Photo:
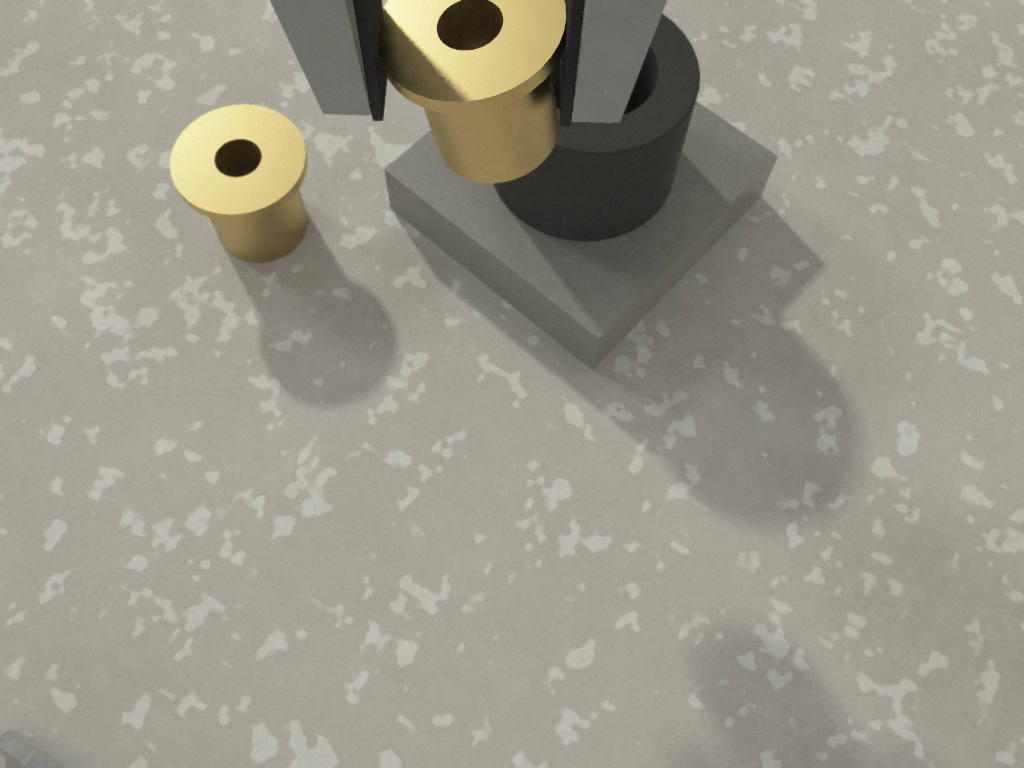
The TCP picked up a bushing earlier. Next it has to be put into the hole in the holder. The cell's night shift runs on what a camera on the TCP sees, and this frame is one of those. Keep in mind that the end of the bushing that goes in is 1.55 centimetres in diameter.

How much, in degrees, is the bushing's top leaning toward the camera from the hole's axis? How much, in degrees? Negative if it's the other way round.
1

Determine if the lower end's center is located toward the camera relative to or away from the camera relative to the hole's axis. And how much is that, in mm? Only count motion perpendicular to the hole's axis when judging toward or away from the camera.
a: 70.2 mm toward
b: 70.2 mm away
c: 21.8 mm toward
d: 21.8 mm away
c

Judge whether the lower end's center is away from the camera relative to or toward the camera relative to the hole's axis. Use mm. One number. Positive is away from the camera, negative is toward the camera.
-21.8

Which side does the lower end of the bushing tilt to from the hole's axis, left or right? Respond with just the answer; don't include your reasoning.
Right

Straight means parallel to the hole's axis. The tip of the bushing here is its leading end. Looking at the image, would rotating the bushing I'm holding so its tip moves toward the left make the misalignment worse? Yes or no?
No
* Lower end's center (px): (497, 131)
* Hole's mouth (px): (594, 68)
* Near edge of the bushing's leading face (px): (492, 183)
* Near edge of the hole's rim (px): (592, 119)
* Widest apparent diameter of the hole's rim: 128 px
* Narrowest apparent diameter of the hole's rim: 99 px
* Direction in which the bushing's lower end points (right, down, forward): [0.16, 0.40, 0.90]
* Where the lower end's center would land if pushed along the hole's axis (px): (496, 187)
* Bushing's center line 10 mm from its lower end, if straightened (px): (497, 75)
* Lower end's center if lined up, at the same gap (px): (603, 6)
